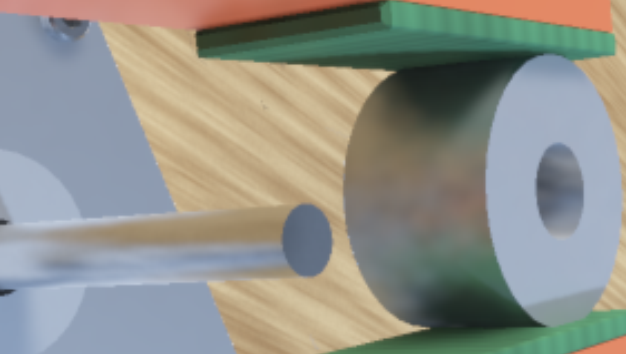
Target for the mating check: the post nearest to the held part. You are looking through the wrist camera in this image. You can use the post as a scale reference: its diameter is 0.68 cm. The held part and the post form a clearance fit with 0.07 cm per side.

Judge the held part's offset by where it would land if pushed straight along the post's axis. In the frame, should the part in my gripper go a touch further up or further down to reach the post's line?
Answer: down
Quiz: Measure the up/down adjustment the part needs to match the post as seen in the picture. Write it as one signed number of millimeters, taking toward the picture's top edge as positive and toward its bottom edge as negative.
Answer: -3.2 mm
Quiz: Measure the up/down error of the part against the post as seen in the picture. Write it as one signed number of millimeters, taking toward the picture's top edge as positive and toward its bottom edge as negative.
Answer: +3.2 mm
